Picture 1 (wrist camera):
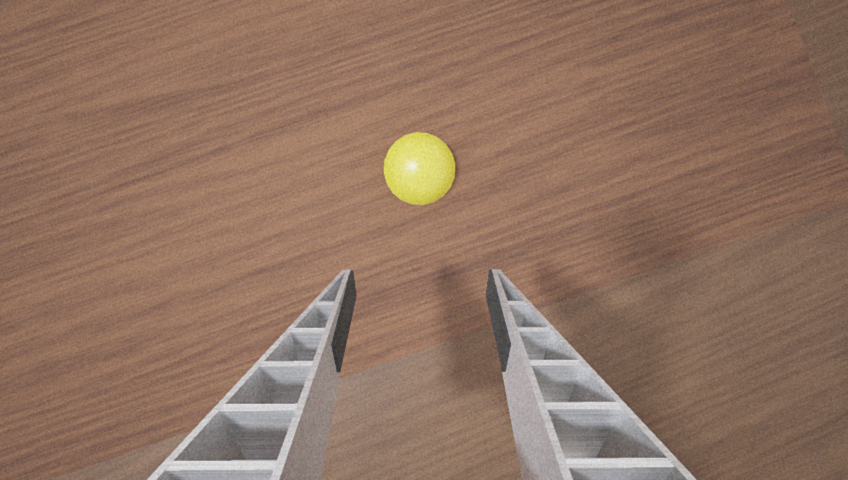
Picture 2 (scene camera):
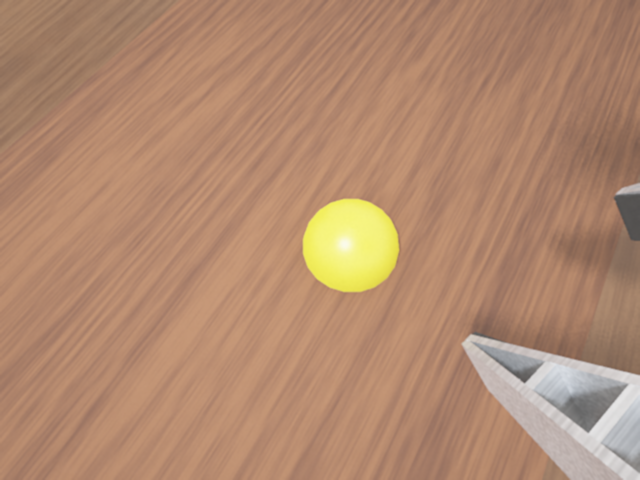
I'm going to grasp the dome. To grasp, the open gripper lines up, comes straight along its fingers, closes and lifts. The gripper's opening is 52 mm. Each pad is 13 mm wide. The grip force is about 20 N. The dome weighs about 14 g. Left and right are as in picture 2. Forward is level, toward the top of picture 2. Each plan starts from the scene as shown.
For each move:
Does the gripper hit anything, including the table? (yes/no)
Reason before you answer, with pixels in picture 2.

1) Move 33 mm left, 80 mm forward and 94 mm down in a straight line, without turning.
Path of the gripper's tip: [559, 281] to [364, 197]
Height above the table: 86 mm to -8 mm
After 88 mm, a finger hits the dome at [360, 259].
Answer: yes

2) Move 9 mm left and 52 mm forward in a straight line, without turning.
Path of the gripper's tip: [559, 281] to [483, 111]
Height above the table: 86 mm to 86 mm
Nothing is in the way.
Answer: no

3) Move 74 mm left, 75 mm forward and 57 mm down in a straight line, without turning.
Path of the gripper's tip: [559, 281] to [280, 163]
Height above the table: 86 mm to 29 mm
Nothing is in the way.
Answer: no

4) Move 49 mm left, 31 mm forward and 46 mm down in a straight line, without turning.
Path of the gripper's tip: [559, 281] to [340, 244]
Height above the table: 86 mm to 40 mm
Nothing is in the way.
Answer: no
